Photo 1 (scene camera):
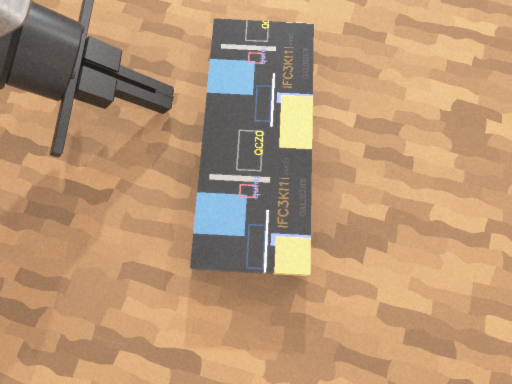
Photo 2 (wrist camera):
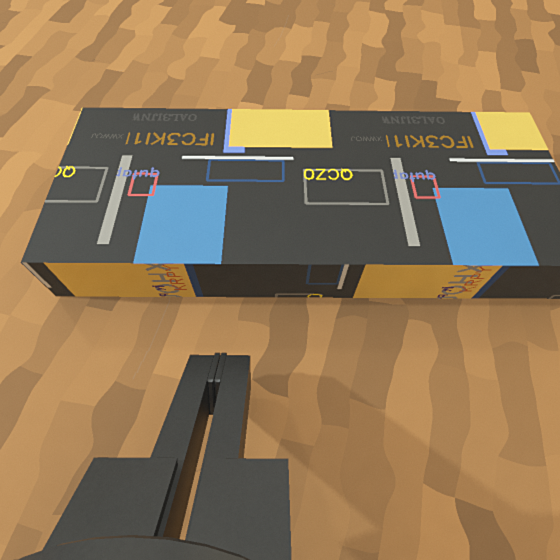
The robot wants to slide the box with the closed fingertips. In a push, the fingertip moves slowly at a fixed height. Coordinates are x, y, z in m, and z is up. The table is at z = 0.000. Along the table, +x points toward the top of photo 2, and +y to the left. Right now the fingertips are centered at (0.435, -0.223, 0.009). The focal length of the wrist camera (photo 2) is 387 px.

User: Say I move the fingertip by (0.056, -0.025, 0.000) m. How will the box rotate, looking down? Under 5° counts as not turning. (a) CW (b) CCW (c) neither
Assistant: c

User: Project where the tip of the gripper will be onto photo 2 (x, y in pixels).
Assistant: (293, 232)

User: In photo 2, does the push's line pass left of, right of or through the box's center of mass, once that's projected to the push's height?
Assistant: Through it

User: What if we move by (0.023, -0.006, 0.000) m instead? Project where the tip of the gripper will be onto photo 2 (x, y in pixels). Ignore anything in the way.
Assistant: (241, 305)
